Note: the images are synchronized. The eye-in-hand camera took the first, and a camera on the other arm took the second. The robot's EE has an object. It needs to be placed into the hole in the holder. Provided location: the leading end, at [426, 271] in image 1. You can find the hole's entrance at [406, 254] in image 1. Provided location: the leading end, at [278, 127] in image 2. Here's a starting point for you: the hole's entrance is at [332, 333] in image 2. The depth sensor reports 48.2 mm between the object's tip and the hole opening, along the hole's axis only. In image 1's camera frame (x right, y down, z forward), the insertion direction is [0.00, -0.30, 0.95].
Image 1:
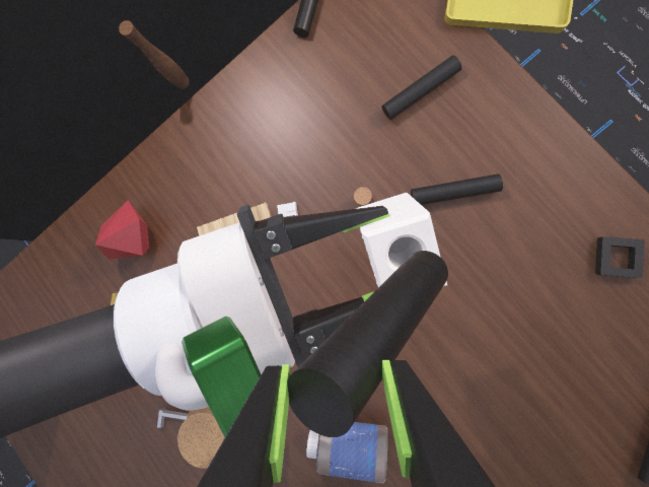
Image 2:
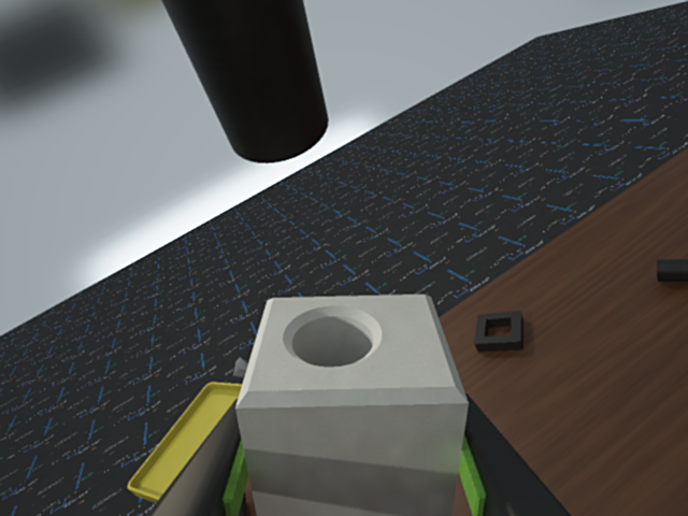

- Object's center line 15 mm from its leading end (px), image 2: [253, 53]

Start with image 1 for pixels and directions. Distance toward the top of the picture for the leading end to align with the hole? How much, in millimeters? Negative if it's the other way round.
-8.6

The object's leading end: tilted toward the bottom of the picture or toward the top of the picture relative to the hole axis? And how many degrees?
1.6 degrees up

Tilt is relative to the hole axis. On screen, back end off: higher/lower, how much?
Lower, 1.6°
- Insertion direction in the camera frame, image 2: [0.03, 0.89, 0.45]

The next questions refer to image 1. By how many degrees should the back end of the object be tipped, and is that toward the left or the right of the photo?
29.8°, toward the right.
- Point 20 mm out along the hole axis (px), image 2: [328, 259]
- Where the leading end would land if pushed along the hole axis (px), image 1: [405, 240]
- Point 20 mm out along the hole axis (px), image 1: [413, 266]
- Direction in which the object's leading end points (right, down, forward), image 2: [0.15, 0.55, 0.82]
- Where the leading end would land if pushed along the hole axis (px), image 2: [298, 330]
